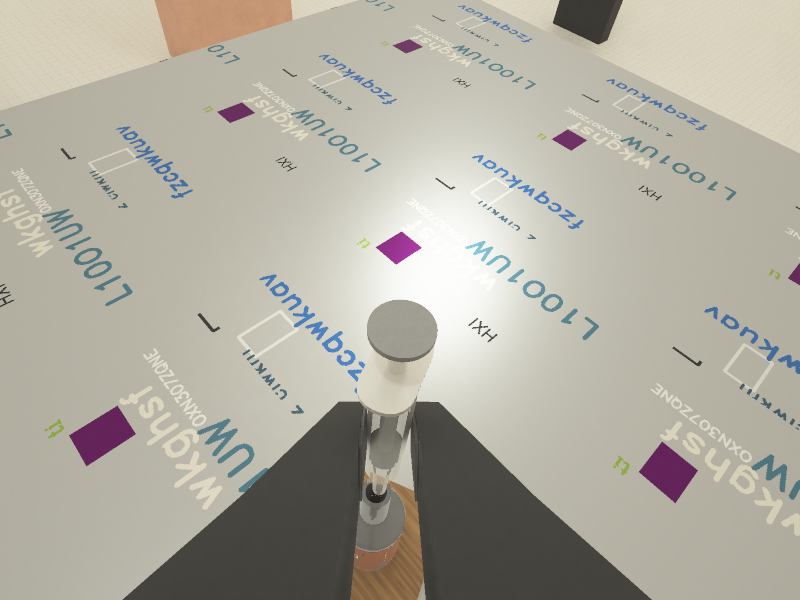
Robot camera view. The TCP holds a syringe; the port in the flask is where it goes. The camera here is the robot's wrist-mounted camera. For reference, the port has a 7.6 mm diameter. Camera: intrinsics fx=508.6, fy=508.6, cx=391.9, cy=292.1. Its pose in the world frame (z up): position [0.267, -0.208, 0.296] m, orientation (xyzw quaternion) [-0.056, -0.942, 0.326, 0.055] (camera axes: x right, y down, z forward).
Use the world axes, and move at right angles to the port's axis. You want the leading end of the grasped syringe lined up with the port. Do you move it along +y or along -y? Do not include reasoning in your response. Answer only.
+y
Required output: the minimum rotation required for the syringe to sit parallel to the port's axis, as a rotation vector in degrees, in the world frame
[0, 0, 0]
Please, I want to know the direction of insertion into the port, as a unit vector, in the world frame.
[0.00, 0.00, -1.00]
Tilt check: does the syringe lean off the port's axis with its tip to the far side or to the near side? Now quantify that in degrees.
0°
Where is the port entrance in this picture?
[376, 492]
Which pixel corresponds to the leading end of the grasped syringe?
[379, 488]
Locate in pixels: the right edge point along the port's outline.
[386, 493]
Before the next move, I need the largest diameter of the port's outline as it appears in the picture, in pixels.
22 px
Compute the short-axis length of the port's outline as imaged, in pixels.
21 px
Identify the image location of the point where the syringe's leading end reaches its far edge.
[380, 481]
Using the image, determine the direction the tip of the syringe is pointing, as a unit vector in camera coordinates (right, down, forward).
[-0.07, 0.62, 0.78]
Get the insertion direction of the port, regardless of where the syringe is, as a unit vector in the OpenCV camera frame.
[-0.07, 0.62, 0.78]
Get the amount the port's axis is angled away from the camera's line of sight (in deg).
17°
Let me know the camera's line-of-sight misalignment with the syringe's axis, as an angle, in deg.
18°
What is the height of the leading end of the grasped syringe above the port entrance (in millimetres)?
1.1 mm
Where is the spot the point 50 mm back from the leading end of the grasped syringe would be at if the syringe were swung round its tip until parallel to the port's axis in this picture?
[387, 430]
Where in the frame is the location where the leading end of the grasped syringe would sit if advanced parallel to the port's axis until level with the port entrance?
[379, 489]
